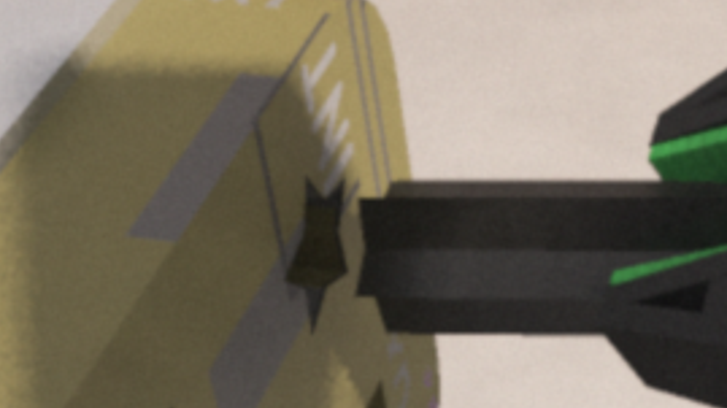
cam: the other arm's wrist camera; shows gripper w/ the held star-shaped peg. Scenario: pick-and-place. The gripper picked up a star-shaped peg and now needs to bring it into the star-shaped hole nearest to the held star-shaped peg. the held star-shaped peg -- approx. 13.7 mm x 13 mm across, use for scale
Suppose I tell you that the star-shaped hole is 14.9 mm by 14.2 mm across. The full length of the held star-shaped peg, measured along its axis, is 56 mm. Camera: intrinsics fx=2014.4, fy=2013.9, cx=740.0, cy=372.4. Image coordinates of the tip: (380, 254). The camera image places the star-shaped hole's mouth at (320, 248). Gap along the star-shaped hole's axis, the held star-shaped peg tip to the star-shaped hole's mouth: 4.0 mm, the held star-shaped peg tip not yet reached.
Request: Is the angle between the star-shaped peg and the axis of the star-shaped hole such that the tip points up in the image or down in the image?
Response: Down
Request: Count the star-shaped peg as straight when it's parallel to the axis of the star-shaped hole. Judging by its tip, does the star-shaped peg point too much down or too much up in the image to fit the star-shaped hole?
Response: down
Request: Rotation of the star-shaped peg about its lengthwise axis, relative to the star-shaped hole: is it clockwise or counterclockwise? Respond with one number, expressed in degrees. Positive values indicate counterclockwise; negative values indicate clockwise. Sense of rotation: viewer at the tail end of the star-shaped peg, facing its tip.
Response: 10
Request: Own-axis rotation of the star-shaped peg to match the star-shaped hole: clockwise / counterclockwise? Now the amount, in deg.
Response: 10° clockwise
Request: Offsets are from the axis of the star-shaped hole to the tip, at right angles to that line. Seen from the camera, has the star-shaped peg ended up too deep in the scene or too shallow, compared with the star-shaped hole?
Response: Too deep
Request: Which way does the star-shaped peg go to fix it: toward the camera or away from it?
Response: Toward the camera, 4 mm.
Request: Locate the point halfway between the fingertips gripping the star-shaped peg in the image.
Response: (652, 246)
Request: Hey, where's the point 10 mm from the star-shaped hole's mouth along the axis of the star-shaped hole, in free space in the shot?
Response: (430, 262)
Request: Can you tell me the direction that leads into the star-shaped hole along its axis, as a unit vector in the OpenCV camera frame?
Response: [-0.98, -0.13, 0.16]
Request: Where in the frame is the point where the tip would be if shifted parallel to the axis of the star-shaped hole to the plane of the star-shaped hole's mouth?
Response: (336, 248)
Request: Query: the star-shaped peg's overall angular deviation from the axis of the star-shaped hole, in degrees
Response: 7
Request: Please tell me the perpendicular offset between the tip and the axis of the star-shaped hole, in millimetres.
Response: 4
